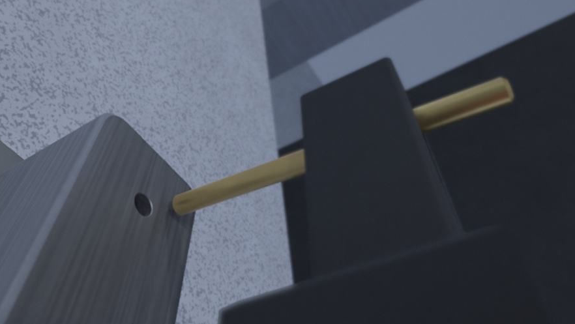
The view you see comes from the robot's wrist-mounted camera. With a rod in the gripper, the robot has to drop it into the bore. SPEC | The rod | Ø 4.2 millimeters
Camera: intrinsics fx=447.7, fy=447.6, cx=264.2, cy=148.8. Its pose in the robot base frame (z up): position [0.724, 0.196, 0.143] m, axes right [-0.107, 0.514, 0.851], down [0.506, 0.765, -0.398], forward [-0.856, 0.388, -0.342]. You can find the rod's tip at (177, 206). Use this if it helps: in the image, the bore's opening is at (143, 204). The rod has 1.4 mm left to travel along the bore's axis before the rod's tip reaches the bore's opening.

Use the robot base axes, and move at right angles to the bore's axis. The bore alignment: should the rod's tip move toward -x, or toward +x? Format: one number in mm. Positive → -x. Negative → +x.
-5.8

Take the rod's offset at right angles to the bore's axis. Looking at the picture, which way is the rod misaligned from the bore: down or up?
Down

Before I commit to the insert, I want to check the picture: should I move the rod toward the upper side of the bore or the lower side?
Move it toward the upper side in the picture.

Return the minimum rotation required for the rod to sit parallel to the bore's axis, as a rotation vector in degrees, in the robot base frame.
[2, -5, 0]

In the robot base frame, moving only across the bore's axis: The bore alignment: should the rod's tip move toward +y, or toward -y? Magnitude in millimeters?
-y, 6.1 mm

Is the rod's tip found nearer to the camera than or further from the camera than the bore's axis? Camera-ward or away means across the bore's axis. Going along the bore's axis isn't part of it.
further

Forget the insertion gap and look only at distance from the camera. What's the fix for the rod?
Move it toward the camera.

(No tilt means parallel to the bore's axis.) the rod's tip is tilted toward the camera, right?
no

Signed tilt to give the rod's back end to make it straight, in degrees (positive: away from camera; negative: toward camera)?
+4°

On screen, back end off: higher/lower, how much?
Lower, 4°

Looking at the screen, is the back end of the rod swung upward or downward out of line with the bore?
downward

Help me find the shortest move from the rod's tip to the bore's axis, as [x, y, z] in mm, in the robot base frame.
[5.8, -6.1, 0.0]

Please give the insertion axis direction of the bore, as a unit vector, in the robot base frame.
[0.00, 0.00, -1.00]

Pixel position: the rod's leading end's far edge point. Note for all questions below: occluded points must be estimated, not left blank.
(181, 204)

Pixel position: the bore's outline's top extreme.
(138, 193)

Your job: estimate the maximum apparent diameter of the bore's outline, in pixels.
24 px

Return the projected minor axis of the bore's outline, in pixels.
15 px

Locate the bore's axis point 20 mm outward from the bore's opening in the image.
(232, 163)

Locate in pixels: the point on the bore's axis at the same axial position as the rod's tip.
(149, 201)
